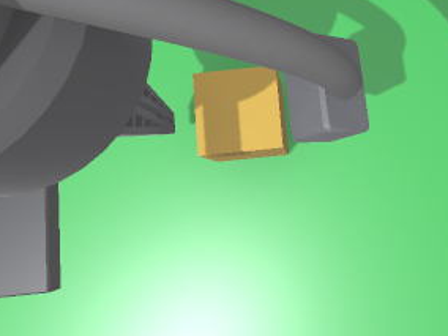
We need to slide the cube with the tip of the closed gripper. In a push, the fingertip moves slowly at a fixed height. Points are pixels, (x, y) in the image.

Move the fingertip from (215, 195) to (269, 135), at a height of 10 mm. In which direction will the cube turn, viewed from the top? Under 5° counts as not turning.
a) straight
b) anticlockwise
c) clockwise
b
